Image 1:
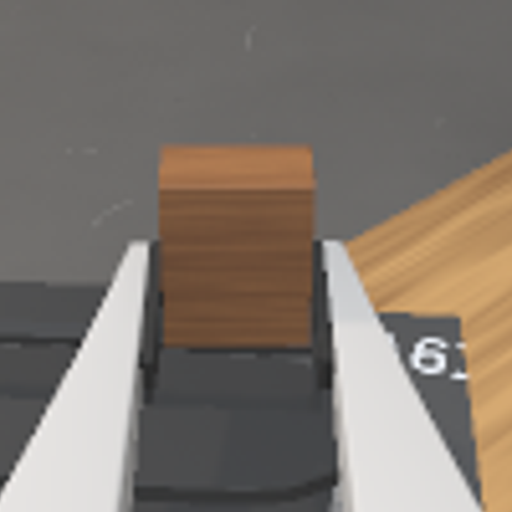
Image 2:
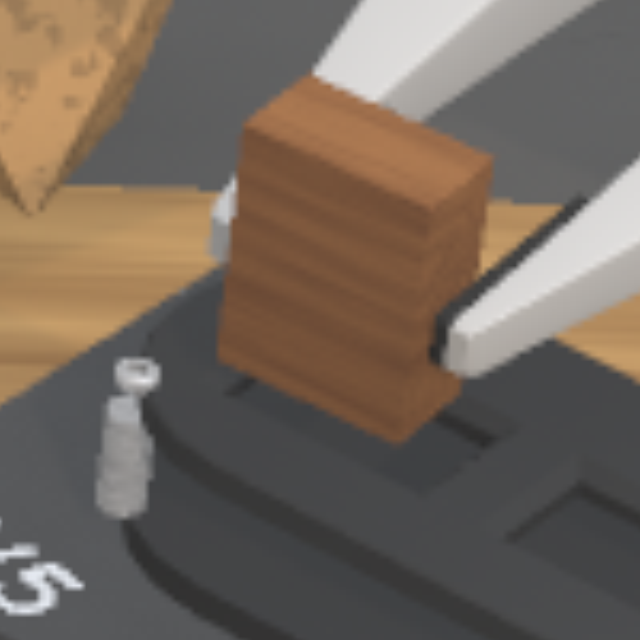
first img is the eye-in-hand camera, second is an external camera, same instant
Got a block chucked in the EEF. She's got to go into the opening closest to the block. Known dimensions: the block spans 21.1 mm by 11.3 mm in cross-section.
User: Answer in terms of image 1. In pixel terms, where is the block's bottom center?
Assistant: (236, 323)
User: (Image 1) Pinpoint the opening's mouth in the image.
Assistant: (232, 368)
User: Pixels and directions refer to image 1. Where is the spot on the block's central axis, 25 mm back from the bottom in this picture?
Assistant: (236, 182)
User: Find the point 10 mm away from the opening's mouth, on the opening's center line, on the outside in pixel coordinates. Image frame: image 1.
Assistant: (232, 318)
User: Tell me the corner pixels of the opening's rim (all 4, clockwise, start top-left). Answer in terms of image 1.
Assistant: (159, 334), (312, 339), (311, 403), (149, 397)
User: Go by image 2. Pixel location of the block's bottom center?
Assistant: (338, 376)
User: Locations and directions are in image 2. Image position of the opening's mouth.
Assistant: (361, 402)
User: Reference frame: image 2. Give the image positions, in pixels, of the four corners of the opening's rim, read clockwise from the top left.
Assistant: (222, 379), (306, 324), (500, 424), (418, 482)
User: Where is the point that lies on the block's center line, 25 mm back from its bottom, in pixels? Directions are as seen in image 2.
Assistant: (365, 164)
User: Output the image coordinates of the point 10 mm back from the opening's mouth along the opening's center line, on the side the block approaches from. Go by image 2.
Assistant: (375, 317)
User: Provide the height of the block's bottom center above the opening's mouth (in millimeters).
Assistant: 5.0 mm
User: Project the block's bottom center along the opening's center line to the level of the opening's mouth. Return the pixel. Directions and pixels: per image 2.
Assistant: (331, 419)
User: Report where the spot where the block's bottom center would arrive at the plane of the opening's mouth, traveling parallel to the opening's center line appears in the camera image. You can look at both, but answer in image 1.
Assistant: (236, 347)
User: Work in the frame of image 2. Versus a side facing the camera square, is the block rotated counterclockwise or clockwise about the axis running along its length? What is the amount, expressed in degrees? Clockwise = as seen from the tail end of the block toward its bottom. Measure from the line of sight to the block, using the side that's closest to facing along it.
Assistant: clockwise, 29°
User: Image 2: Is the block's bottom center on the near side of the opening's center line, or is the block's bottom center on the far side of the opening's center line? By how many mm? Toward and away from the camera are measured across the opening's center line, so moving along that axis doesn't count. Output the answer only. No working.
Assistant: near side, 3.7 mm
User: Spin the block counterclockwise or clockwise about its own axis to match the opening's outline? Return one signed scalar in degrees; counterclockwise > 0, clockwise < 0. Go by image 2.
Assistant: -3
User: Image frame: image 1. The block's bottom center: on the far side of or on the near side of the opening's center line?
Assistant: far side
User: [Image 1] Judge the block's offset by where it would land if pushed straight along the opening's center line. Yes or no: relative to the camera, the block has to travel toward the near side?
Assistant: Yes
